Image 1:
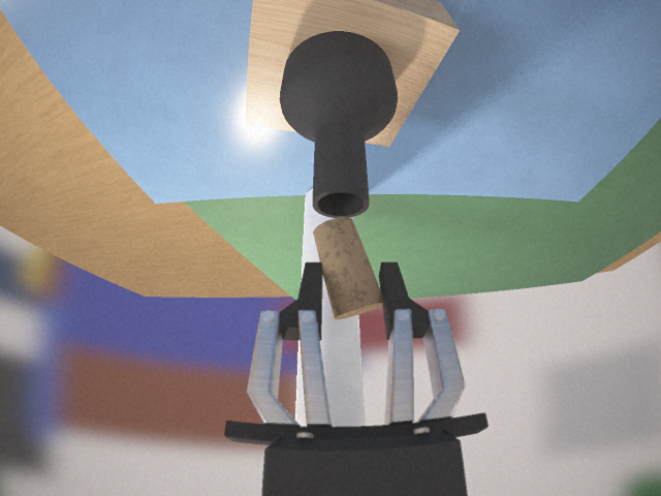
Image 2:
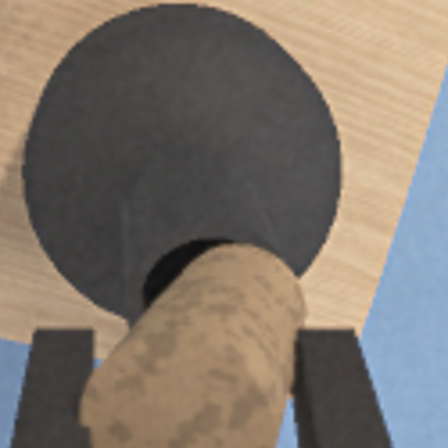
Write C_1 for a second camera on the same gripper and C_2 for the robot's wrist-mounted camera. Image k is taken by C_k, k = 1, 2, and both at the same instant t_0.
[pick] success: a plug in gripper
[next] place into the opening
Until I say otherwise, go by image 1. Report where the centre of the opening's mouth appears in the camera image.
(340, 205)

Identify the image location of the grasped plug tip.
(333, 227)

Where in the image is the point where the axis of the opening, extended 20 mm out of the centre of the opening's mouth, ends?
(341, 242)

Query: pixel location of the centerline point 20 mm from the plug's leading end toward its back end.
(345, 266)

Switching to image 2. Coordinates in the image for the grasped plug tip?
(240, 308)

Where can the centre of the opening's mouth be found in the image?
(209, 303)

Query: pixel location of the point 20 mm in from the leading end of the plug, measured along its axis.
(213, 358)

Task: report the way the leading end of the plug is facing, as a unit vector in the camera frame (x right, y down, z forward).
[0.28, -0.31, 0.91]

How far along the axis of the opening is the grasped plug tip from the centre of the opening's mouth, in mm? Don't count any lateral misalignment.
10.6 mm

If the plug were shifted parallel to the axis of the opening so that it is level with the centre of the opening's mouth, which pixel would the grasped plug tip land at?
(233, 283)

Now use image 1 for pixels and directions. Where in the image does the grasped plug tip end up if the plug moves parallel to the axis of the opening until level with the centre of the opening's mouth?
(333, 208)

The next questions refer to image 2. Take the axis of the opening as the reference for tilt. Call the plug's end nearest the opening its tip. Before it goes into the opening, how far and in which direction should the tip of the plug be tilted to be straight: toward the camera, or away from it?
6° toward the camera

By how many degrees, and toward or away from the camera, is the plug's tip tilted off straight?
6 degrees, away from the camera.

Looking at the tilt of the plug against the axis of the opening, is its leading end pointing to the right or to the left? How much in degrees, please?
15° right

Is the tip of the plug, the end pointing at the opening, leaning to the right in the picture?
Yes

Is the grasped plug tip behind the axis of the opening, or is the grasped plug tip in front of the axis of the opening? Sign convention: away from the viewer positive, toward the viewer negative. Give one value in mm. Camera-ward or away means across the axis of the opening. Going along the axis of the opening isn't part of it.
-2.6

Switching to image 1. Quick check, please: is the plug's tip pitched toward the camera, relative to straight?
Yes

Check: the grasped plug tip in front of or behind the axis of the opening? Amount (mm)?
3.5 mm behind
